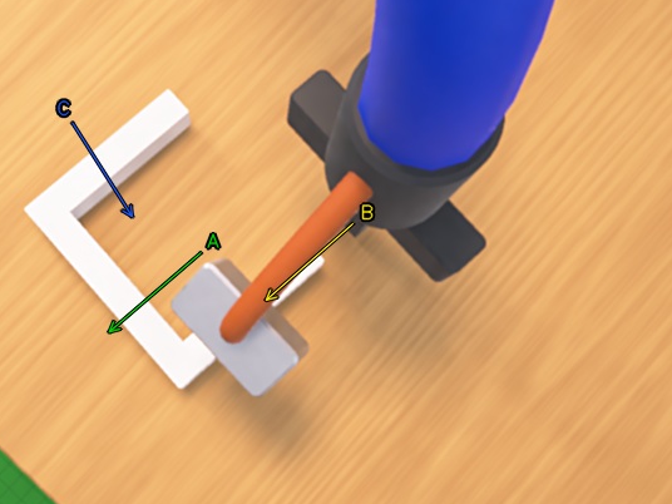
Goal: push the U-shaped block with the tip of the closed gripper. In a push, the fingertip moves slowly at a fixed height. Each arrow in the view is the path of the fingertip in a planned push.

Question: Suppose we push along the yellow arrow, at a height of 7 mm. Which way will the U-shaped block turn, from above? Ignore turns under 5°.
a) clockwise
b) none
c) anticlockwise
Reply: a
